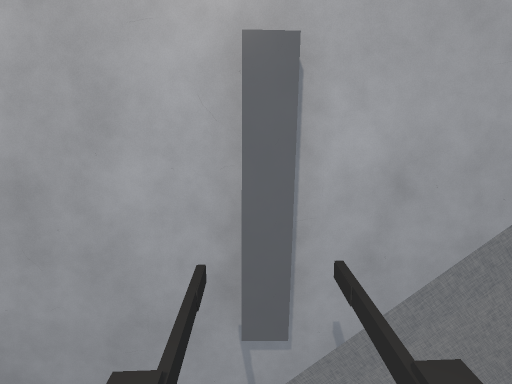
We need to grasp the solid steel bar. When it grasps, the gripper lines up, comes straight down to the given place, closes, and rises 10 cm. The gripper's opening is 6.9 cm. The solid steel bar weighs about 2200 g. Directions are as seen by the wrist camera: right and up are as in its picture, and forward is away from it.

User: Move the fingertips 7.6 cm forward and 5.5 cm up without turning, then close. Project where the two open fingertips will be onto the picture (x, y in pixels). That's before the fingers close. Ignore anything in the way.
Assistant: (222, 177) and (309, 175)

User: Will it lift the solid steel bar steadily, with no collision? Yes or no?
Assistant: No

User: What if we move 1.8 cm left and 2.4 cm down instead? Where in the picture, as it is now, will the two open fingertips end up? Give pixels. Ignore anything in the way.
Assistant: (172, 316) and (300, 312)

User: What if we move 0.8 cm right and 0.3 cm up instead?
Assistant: (221, 266) and (349, 263)
